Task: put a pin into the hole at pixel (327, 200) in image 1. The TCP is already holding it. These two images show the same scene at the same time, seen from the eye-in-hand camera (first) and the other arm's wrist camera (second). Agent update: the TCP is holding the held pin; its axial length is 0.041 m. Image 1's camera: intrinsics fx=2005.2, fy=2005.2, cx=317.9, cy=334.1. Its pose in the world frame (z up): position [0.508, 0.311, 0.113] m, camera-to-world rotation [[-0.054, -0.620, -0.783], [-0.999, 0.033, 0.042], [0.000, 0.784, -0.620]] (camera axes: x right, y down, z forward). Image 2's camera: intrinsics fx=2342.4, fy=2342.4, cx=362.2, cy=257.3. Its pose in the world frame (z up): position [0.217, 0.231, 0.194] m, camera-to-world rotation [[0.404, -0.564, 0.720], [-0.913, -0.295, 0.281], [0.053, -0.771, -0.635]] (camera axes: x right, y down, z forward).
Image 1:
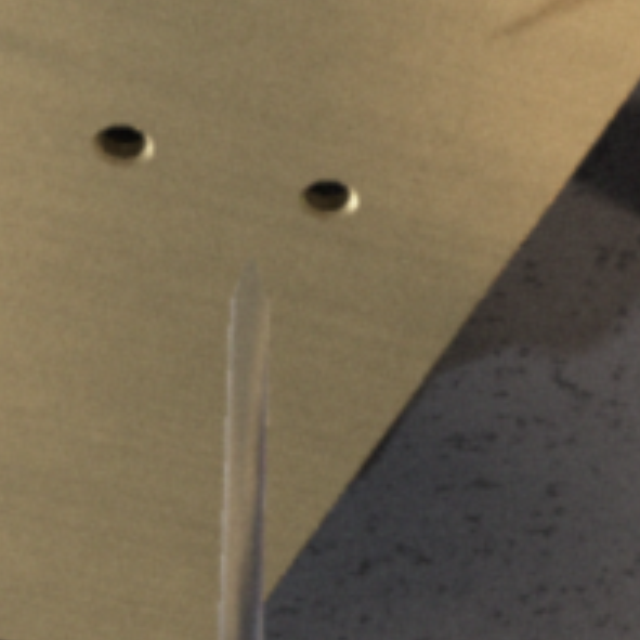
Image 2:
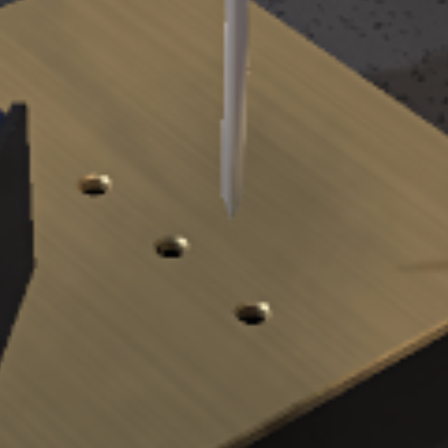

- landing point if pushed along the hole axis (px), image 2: (230, 278)
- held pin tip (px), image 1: (251, 258)
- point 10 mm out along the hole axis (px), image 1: (328, 309)
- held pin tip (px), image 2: (232, 218)
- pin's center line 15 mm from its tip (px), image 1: (246, 442)
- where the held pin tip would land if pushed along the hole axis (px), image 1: (253, 160)

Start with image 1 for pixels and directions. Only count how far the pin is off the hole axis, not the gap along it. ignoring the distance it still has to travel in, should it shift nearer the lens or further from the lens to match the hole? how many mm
further from the lens, 4 mm

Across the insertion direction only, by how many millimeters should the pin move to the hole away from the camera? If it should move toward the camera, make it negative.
+4 mm
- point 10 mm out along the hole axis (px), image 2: (254, 245)
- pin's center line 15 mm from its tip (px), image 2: (234, 112)
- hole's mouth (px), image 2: (252, 312)

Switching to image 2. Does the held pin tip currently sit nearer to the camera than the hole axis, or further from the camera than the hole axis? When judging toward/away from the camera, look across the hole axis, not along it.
further

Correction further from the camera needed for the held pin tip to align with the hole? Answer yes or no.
no

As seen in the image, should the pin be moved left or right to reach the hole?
Right

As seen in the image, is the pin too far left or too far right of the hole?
Too far left
